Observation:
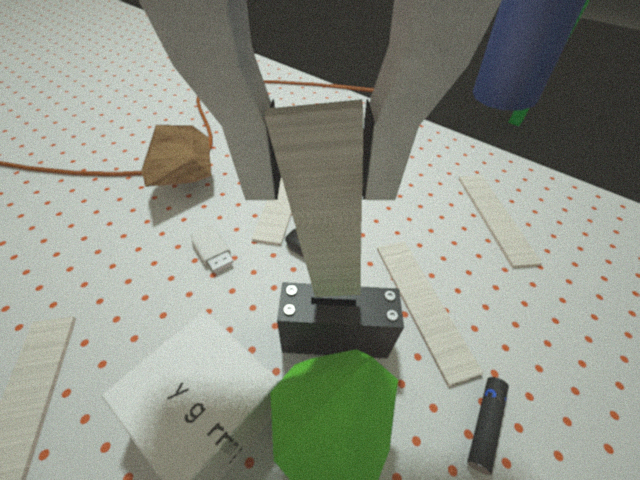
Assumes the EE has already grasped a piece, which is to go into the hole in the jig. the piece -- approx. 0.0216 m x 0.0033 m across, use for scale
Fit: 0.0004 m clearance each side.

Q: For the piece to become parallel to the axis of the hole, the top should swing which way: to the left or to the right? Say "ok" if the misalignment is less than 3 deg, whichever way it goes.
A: right
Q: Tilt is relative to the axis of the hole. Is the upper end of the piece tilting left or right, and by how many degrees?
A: Left, 7 degrees
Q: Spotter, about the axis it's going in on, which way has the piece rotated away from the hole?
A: Counterclockwise
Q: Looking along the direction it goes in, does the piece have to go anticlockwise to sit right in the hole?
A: No
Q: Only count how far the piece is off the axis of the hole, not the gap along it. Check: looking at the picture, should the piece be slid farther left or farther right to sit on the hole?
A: Farther left
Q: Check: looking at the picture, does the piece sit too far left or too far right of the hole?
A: Too far right
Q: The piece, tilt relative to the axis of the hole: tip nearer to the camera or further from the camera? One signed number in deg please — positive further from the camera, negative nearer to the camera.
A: 8
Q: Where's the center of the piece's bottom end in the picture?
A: (337, 292)
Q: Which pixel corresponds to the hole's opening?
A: (333, 301)
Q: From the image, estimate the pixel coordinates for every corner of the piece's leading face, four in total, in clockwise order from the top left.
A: (314, 290), (360, 288), (360, 295), (314, 297)
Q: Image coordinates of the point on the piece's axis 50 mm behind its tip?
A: (329, 232)
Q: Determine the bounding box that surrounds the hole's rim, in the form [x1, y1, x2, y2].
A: [310, 297, 356, 306]
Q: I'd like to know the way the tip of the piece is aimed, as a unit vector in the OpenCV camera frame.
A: [0.10, 0.54, 0.83]
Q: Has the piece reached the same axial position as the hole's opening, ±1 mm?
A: no
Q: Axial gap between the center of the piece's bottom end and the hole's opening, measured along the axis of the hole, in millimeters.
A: 7.6 mm
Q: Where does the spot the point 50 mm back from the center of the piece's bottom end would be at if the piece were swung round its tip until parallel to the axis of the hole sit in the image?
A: (348, 219)
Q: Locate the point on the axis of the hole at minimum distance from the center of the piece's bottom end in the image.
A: (334, 293)
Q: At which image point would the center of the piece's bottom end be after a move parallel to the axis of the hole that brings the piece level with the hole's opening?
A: (336, 300)
